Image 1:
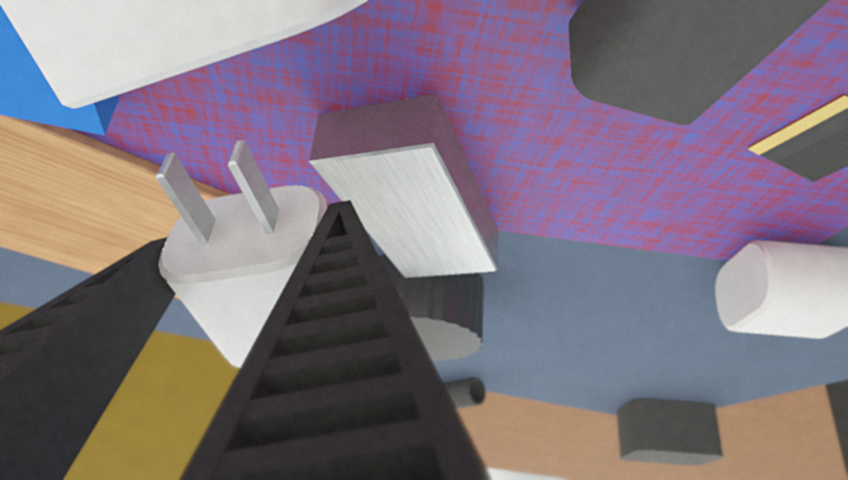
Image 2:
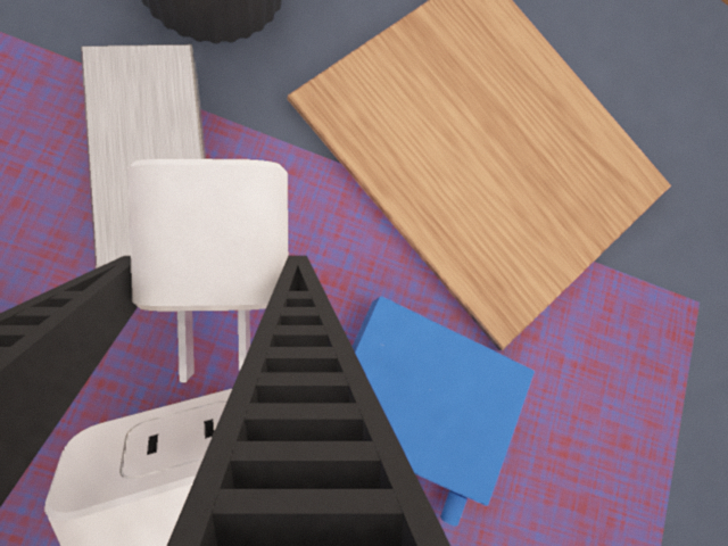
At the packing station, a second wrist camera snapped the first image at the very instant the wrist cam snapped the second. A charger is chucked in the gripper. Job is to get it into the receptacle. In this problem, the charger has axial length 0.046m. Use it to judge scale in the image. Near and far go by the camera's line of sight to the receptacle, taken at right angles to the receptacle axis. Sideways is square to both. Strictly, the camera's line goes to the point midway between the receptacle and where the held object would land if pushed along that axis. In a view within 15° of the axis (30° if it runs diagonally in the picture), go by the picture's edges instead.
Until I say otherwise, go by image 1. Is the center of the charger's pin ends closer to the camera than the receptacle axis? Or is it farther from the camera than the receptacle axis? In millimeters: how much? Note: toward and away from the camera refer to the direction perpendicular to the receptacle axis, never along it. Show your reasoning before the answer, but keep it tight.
Image 1: tip at (199,157), receptacle at (219,50)
Image 2: tip at (216,378), receptacle at (181,436)
Let g be the gap along the axis, d the offset away from image 1's camera, and s the offset to the right in image 1
s ≈ -10.3 mm
In image 1 it looks 14.1 mm out along the axis: 1.0 g - 0.06 d = 14.1
In image 2 it looks 10.3 mm across the axis (right is positive): 0.76 d - 0.64 s = 10.3
Solving: g = 14.4 mm, d = 4.9 mm
So: 4.9 mm farther
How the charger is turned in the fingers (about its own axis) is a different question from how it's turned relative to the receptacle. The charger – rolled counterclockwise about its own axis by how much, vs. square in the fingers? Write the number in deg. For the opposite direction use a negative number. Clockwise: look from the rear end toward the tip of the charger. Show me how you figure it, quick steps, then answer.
Across its tip, its midline runs from (160,164) to (239,150)
Square in the fingers, that would run from (159,166) to (240,148)
So it's rolled about 4° counterclockwise
So: +4
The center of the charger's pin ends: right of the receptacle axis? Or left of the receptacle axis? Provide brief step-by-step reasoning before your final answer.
Tip at (199,157), receptacle at (219,50)
Gap along the axis ≈ 14.3 mm
Pushed straight in, it lands at (155,74)
Its miss has a component of 68.8 px left
Scale that way ≈ 6.68 px/mm
Offset = 68.8 / 6.68 = 10.3 mm
So: left
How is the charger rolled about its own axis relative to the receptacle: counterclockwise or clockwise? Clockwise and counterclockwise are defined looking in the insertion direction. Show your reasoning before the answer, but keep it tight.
Across its tip, its midline runs from (160,164) to (239,150)
Matched to the receptacle, that would run from (163,158) to (236,156)
So it's rolled about 13° clockwise
So: clockwise
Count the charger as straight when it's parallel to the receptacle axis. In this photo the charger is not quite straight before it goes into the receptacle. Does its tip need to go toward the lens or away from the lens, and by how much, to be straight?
Away from the lens, 19°
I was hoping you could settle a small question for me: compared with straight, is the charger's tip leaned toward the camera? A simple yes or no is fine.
Yes
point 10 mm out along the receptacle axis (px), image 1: (249,111)
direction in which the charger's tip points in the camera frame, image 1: [-0.20, -0.69, -0.70]
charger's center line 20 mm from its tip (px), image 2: (214,288)
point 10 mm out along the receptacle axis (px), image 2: (170,400)
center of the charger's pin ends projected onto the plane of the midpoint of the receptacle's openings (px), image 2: (229,430)
